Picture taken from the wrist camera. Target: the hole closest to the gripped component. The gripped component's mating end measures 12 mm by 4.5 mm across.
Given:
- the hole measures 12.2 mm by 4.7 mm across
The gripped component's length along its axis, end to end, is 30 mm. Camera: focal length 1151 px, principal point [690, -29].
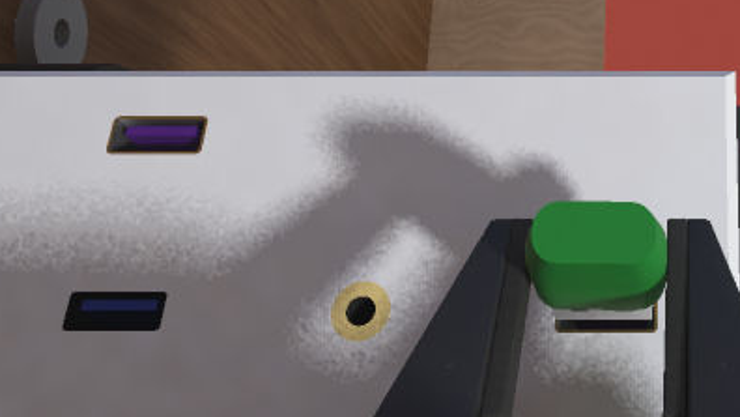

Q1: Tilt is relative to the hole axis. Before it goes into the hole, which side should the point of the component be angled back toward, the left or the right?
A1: It should be angled back toward the right.
